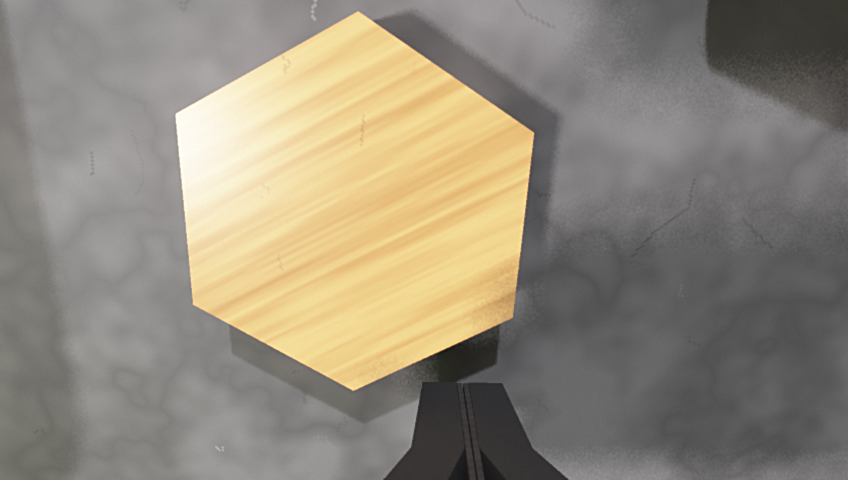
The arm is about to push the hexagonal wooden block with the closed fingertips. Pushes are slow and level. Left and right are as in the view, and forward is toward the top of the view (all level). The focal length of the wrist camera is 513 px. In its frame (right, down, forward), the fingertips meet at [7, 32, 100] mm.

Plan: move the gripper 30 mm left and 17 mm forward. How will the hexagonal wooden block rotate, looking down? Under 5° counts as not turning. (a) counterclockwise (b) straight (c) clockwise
c

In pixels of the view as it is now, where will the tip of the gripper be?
[301, 326]

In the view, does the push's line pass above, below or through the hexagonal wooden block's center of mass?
Below it
